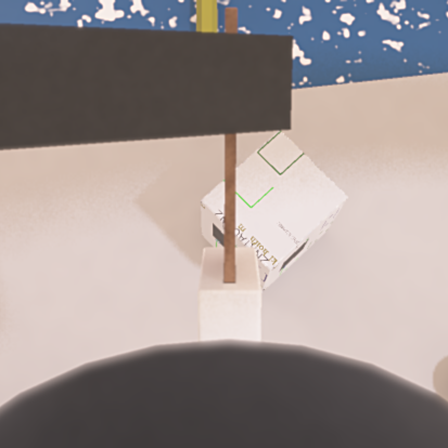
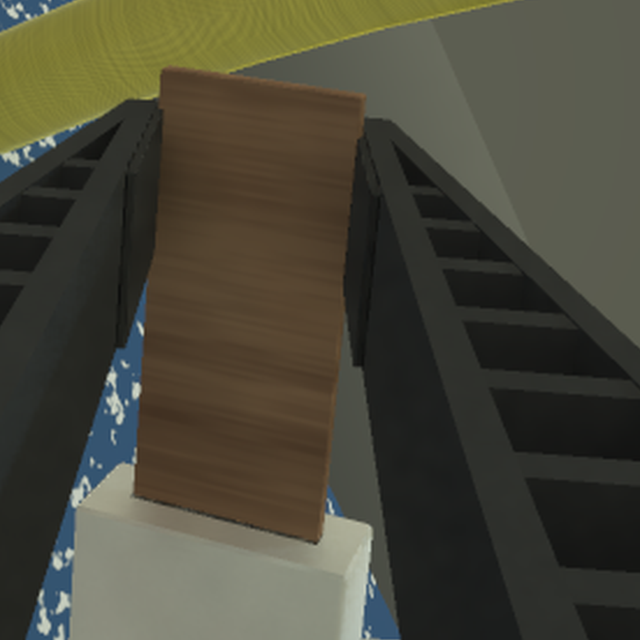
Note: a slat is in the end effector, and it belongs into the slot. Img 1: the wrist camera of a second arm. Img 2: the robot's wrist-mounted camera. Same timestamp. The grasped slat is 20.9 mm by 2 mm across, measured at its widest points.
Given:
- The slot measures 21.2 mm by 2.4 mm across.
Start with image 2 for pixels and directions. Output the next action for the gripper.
It's lined up and straight, so push it straight in.
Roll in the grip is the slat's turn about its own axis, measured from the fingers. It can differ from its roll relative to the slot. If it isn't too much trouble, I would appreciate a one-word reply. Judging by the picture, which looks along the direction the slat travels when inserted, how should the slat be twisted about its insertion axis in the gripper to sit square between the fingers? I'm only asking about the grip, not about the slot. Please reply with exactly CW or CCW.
CCW
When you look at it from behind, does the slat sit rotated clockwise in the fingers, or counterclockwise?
clockwise
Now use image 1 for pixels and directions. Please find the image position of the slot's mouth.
[229, 266]
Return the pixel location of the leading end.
[229, 266]
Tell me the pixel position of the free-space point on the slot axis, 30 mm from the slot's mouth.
[230, 110]
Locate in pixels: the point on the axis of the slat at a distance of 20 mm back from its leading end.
[230, 164]
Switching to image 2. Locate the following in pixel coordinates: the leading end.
[226, 514]
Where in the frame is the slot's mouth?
[224, 515]
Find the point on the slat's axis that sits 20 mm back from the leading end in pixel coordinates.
[240, 337]
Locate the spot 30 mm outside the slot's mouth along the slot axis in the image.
[246, 246]
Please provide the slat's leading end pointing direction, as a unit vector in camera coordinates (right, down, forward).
[-0.08, 0.98, 0.20]
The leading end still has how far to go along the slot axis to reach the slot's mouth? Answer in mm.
0.2 mm
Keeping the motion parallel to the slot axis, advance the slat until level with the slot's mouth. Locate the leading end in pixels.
[226, 515]
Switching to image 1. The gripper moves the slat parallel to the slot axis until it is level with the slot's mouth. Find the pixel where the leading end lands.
[229, 266]
